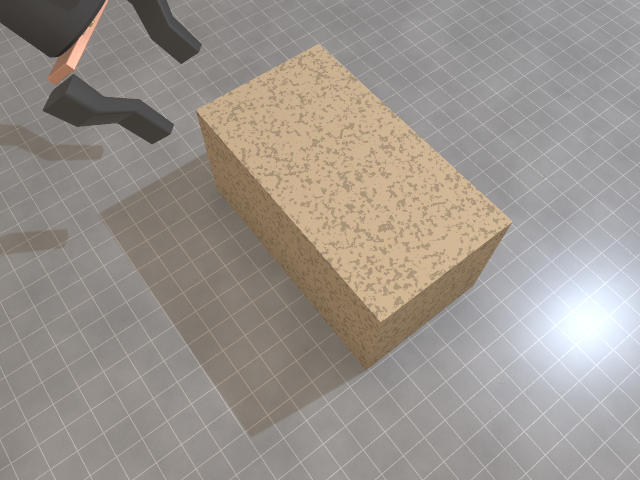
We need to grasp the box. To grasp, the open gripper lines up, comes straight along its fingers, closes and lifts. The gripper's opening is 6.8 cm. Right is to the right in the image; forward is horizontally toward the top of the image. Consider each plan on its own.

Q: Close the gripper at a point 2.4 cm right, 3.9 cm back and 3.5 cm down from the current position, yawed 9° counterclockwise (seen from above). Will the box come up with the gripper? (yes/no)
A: no

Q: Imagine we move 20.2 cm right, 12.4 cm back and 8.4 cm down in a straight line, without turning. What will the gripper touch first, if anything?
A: The box

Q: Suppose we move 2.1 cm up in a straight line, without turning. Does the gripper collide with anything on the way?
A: No.

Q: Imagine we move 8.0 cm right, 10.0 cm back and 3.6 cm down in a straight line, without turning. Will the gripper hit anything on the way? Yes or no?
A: Yes

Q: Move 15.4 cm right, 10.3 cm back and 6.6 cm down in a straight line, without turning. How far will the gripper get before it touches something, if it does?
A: About 4.6 cm
